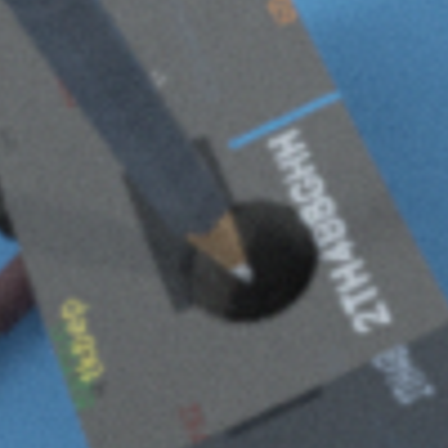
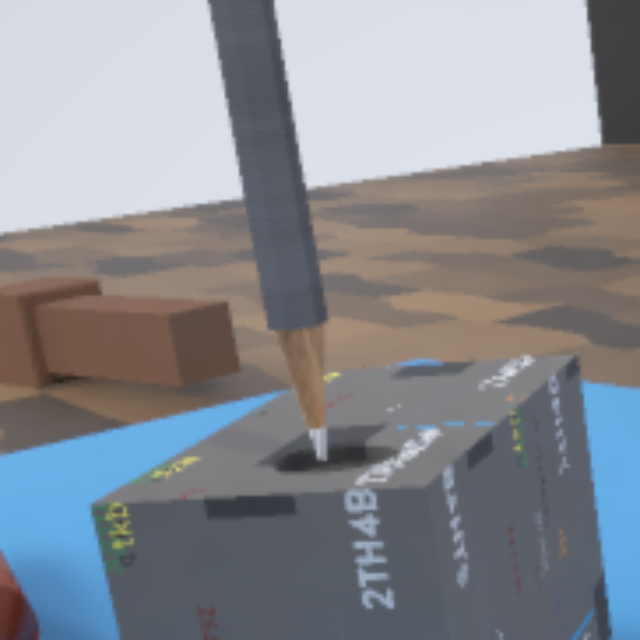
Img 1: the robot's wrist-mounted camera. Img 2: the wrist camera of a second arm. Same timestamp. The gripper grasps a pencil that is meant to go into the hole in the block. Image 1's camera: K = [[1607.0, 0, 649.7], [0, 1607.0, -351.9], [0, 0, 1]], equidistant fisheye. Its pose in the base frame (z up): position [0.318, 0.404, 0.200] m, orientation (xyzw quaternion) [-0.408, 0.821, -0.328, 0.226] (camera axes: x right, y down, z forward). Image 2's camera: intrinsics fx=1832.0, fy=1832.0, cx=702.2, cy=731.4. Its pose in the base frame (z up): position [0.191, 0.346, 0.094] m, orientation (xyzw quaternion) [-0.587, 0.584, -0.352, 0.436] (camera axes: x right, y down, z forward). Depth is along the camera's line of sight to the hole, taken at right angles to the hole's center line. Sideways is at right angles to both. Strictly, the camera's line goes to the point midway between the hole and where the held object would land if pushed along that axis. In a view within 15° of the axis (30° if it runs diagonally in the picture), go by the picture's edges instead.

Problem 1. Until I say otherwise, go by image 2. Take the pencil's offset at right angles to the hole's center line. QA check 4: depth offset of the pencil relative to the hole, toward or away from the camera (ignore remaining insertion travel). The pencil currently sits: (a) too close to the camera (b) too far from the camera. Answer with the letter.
a
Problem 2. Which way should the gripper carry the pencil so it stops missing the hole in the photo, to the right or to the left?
It should carry it to the right.
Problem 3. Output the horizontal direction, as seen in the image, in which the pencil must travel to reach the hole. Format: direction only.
right
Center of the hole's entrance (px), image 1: [249, 258]
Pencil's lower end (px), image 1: [246, 276]
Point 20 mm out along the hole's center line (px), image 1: [189, 171]
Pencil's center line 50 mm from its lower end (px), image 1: [68, 23]
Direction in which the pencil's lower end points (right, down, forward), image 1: [0.11, 0.72, 0.68]
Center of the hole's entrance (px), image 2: [337, 456]
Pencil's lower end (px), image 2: [322, 460]
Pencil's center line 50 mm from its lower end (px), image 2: [246, 29]
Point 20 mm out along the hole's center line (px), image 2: [308, 294]
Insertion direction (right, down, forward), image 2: [0.10, 0.92, 0.37]
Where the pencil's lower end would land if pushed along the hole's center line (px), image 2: [322, 461]
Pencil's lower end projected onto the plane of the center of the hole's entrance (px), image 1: [246, 276]
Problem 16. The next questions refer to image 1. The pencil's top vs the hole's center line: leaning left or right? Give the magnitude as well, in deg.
0°
